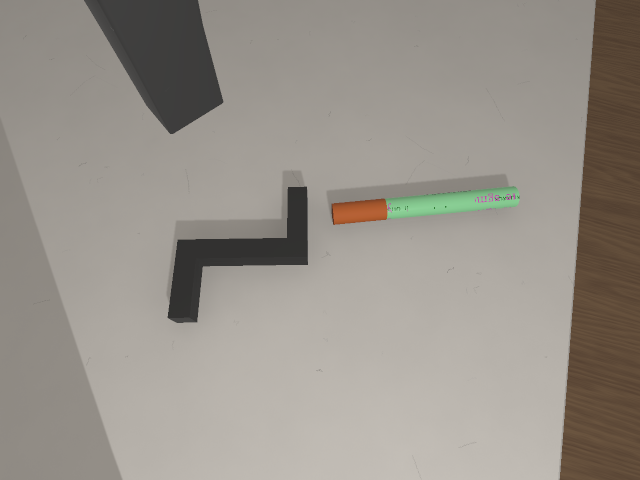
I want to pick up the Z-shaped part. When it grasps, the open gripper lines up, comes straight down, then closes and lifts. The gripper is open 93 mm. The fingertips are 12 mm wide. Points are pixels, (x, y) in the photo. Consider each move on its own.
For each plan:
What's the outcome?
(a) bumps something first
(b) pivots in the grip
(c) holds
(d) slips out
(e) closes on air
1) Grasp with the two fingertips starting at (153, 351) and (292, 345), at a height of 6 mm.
e
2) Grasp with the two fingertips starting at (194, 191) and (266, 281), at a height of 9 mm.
c
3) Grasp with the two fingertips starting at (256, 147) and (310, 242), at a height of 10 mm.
a
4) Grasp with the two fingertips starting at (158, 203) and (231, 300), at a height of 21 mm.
e
